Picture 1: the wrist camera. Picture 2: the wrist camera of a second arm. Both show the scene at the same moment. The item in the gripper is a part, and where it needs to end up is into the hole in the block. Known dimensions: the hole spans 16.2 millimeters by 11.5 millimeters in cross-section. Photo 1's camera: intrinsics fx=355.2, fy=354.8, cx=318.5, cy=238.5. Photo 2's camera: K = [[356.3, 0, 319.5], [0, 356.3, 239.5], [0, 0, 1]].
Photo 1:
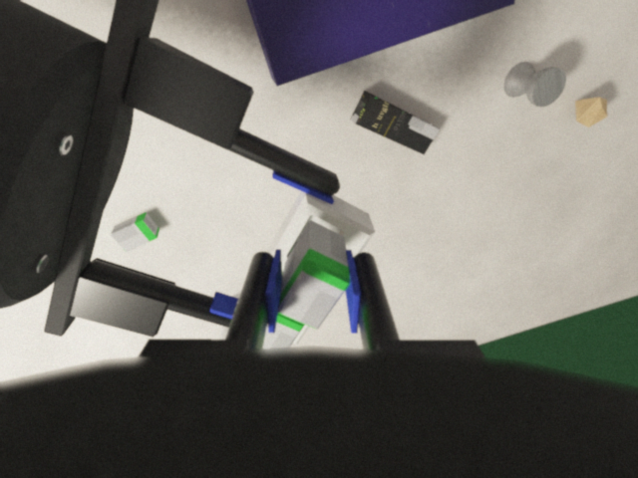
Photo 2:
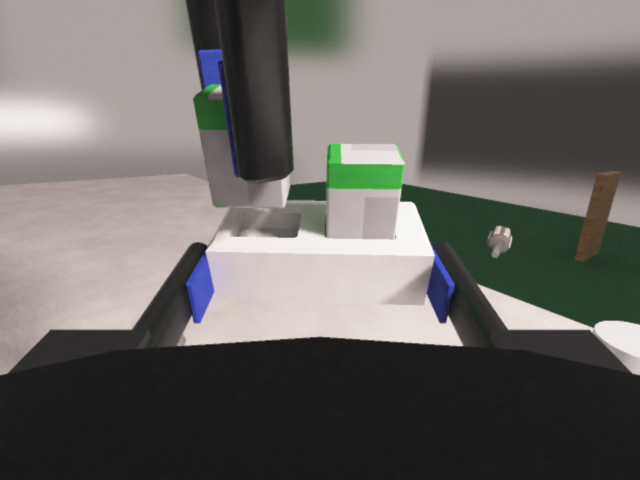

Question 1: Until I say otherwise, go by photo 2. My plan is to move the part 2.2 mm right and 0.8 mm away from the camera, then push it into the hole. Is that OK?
Yes. It's already straight, so go ahead.

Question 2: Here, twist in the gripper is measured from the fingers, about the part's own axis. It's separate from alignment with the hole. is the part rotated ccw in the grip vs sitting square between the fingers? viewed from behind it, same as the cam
no

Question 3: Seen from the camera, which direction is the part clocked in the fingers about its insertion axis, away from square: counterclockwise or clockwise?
clockwise

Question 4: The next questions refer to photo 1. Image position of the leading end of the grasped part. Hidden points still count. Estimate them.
[314, 249]

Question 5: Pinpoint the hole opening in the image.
[314, 244]

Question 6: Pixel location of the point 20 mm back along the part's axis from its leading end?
[313, 290]

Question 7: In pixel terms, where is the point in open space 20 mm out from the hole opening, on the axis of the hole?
[314, 281]

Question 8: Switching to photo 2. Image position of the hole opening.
[265, 224]

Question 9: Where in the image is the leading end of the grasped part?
[253, 198]

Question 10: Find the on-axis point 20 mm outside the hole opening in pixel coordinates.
[257, 142]

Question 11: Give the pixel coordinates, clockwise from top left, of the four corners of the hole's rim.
[237, 212], [301, 213], [297, 238], [226, 236]

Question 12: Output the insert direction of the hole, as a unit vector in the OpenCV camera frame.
[0.00, 0.83, 0.55]

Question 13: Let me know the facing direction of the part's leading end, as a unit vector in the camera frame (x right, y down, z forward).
[0.00, 0.83, 0.55]

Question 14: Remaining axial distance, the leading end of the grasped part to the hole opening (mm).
7.6 mm

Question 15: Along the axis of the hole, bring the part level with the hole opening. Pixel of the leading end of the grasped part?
[256, 226]

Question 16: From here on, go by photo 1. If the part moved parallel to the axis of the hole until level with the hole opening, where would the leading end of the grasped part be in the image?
[314, 237]

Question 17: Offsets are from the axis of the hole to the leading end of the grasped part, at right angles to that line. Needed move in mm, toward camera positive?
-2.3 mm
